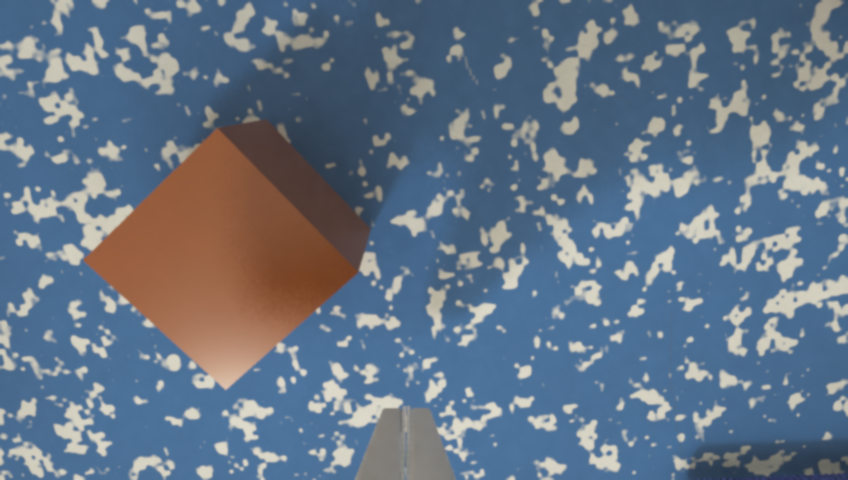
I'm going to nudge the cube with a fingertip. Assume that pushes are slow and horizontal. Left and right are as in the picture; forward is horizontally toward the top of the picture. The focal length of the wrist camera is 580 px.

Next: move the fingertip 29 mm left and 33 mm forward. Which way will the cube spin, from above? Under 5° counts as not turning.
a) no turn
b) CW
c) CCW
a

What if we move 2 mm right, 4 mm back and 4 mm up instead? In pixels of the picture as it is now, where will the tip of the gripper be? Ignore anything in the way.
(415, 443)

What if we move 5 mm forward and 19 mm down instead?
(406, 367)

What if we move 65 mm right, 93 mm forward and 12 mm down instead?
(680, 39)

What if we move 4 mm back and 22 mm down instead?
(406, 393)

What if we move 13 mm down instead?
(406, 395)
